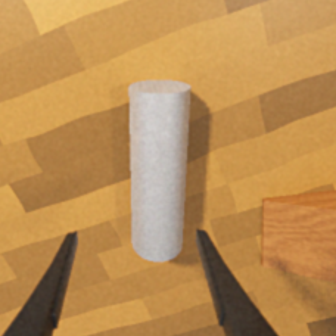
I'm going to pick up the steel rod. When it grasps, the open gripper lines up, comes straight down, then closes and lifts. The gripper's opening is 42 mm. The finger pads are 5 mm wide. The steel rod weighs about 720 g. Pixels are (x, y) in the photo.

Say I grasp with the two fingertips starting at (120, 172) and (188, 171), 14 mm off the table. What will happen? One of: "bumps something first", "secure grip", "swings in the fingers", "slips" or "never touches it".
secure grip
